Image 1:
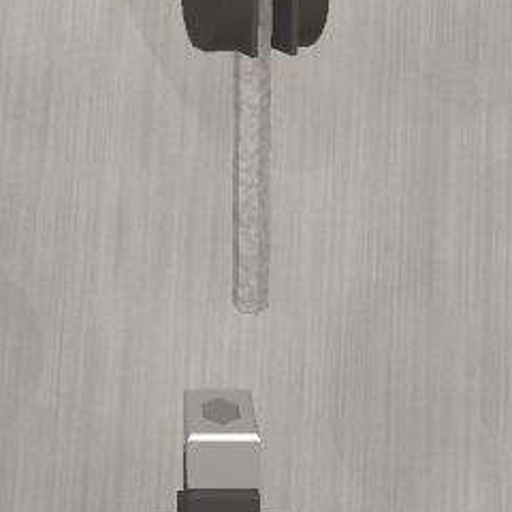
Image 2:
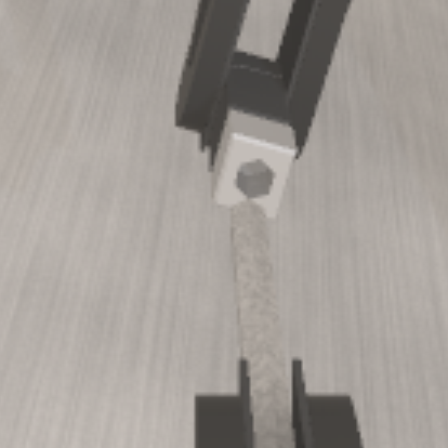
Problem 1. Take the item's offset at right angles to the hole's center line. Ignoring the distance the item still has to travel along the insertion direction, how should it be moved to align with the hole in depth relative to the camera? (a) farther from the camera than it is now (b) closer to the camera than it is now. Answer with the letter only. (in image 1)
a

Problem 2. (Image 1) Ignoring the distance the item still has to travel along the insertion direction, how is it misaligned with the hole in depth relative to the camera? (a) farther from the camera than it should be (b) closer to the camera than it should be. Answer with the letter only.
b

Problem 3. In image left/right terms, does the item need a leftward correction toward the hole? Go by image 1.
Yes

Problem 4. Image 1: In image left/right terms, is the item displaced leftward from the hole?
No

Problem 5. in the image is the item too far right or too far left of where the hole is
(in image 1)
too far right

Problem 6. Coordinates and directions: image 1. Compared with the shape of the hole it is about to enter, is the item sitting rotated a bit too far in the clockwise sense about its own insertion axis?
No
